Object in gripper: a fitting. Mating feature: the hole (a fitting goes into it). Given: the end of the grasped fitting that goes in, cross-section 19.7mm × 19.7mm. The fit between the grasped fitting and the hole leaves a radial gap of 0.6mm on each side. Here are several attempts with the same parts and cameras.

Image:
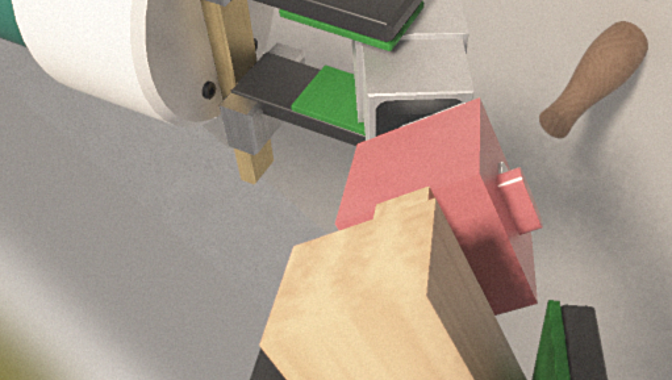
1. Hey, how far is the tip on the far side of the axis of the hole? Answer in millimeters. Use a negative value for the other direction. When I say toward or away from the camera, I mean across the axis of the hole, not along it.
0

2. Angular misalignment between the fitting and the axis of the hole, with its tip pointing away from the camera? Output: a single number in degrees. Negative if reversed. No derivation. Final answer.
17

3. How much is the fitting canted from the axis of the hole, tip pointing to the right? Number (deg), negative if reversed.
8

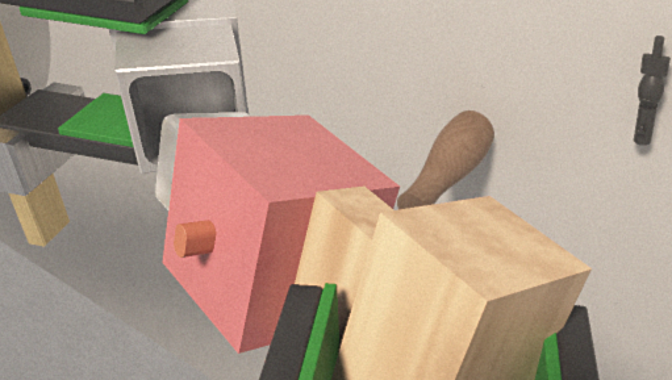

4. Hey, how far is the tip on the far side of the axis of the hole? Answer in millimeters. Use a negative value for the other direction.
3

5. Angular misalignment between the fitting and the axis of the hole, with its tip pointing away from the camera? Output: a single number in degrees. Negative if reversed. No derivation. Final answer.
-1

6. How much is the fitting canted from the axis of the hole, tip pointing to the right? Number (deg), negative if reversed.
-24

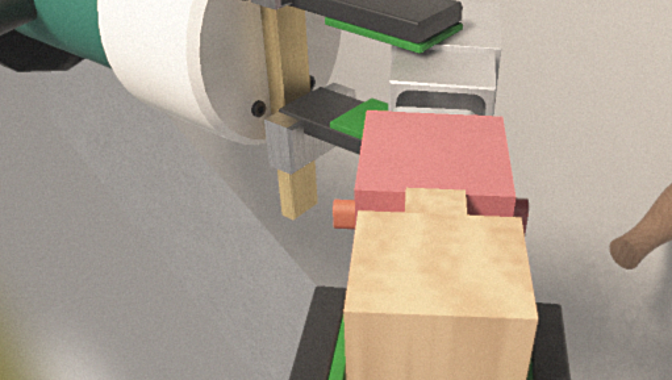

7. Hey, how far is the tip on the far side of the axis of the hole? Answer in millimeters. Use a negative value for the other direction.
0

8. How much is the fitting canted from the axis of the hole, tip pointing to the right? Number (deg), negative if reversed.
-3

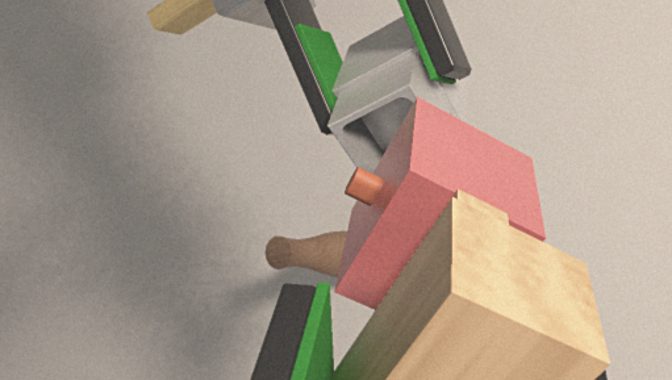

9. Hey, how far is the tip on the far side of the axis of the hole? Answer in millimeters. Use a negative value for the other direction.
-9

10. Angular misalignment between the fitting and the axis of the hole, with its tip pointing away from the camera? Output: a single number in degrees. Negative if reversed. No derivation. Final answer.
1

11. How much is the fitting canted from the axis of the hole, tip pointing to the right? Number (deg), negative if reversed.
-2

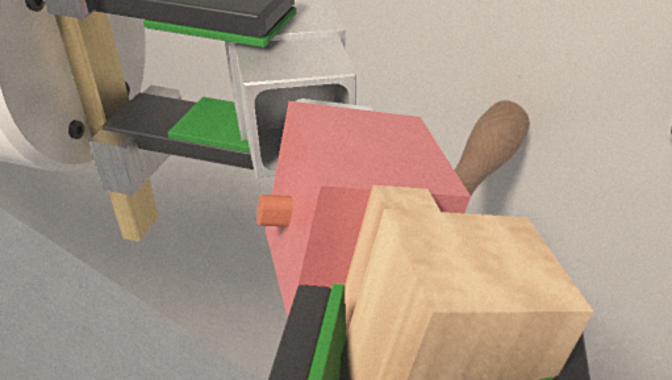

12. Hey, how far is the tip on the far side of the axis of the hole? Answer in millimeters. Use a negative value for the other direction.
2

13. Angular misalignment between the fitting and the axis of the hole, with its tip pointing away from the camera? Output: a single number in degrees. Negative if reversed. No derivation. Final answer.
1

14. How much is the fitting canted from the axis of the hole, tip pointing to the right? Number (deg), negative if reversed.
-2

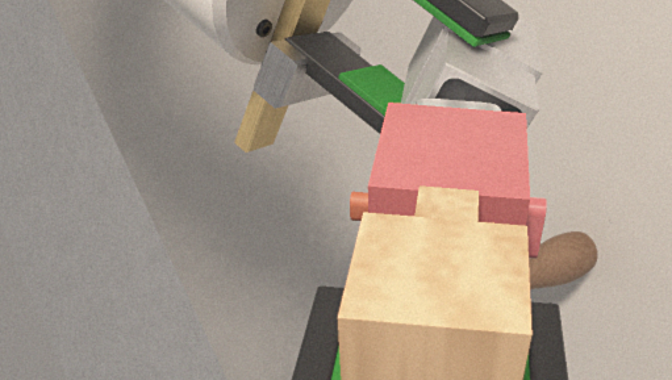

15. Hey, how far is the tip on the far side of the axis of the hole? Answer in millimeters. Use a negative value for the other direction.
-1

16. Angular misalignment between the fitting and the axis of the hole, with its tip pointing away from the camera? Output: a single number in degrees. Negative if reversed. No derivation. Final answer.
-3

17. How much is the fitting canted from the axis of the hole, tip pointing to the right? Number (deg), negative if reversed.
1

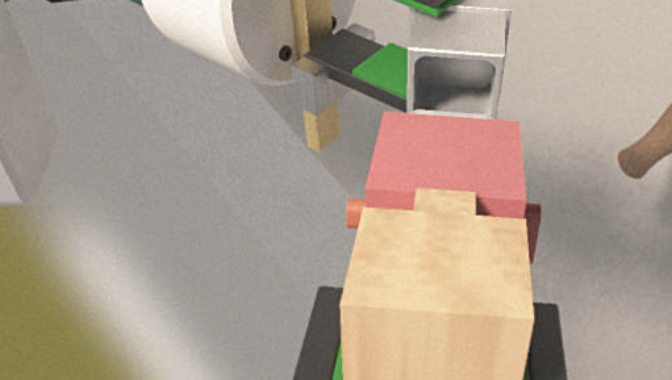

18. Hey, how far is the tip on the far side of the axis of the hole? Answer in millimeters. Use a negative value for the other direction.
-4

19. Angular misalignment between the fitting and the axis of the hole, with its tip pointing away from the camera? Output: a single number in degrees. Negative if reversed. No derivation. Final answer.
10

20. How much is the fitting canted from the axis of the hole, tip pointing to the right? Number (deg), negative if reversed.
-1

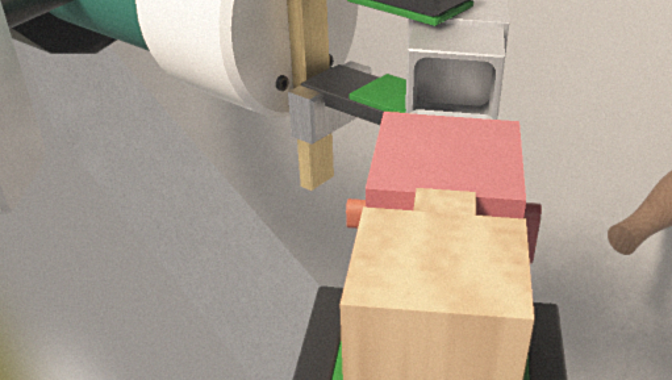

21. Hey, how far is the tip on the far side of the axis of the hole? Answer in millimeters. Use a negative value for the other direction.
0

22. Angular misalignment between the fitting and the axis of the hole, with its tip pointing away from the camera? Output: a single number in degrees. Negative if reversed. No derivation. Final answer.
0

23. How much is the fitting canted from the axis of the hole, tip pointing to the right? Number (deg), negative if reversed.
0
